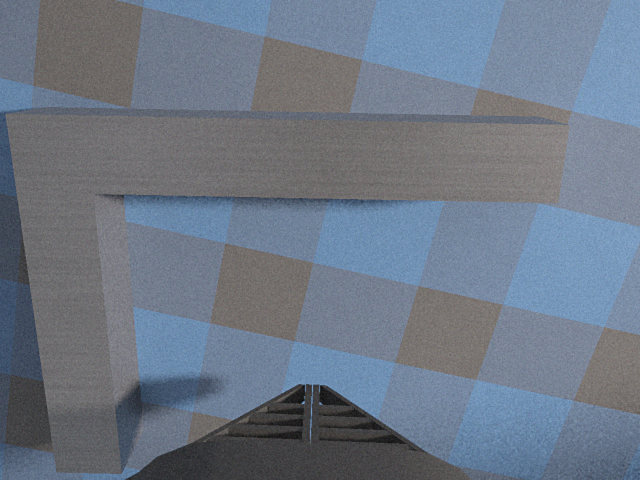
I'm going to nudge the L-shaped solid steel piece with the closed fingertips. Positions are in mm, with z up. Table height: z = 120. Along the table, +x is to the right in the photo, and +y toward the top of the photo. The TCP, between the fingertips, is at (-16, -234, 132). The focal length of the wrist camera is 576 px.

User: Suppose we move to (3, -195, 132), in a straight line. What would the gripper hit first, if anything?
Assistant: Nothing

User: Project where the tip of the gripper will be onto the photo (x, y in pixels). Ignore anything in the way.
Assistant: (399, 240)
